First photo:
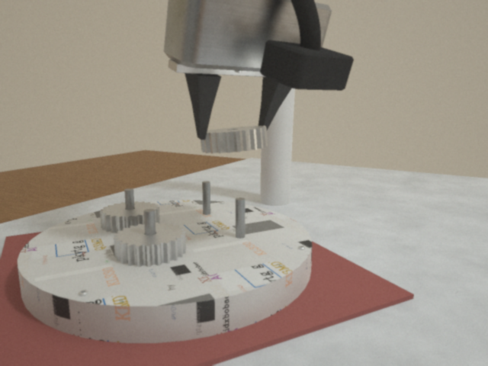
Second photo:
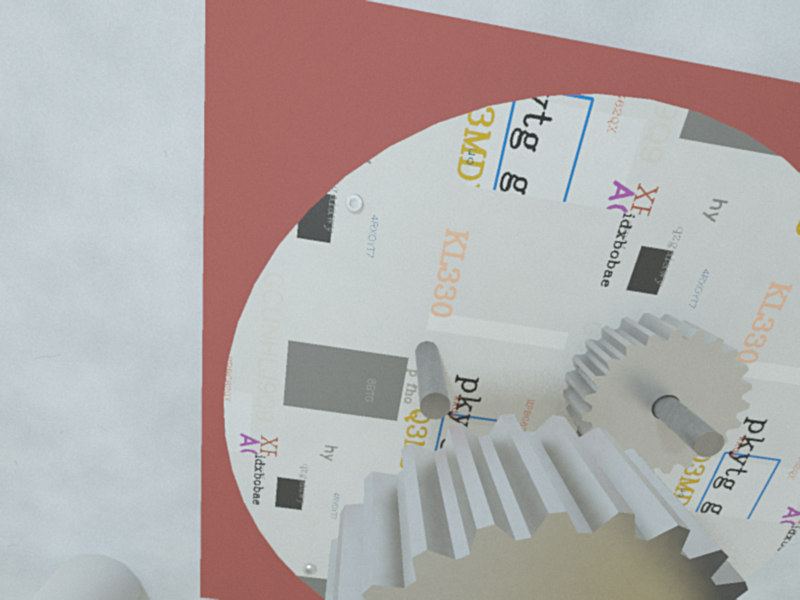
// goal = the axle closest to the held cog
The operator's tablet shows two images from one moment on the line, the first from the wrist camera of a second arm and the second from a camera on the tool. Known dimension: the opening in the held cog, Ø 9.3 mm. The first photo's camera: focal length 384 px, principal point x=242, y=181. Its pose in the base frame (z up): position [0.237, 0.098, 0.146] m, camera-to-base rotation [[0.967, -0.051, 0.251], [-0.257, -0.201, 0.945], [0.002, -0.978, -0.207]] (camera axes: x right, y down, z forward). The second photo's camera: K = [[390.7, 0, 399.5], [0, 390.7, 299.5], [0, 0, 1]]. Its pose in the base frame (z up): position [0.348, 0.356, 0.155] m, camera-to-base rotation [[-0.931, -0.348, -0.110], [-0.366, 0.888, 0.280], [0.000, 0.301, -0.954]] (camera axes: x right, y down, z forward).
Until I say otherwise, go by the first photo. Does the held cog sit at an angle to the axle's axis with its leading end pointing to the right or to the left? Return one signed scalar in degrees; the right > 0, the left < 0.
5
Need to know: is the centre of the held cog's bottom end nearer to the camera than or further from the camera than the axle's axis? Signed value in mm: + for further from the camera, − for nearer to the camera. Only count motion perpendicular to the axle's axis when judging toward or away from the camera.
-4.7
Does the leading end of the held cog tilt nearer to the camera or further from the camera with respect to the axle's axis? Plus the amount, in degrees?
1° nearer
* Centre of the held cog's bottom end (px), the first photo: x=234, y=148
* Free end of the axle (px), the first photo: x=240, y=198
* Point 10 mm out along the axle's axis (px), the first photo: x=240, y=187
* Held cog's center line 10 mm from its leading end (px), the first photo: x=233, y=136
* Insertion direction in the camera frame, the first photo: [0.00, 0.98, 0.21]
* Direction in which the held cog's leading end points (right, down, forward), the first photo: [0.09, 0.98, 0.20]
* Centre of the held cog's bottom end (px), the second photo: x=498, y=552
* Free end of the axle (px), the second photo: x=435, y=406
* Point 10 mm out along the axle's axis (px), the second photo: x=438, y=428
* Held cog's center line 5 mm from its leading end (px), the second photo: x=508, y=583
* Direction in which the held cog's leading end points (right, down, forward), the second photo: [-0.07, -0.36, 0.93]
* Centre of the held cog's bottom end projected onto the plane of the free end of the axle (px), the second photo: x=459, y=402
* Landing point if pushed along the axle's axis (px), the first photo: x=234, y=200
